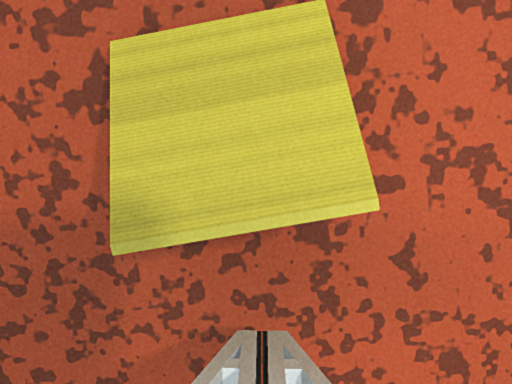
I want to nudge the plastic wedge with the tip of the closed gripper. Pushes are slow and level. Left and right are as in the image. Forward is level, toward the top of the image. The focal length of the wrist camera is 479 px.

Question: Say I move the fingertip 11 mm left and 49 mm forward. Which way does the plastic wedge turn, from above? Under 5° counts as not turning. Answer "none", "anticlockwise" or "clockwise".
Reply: clockwise
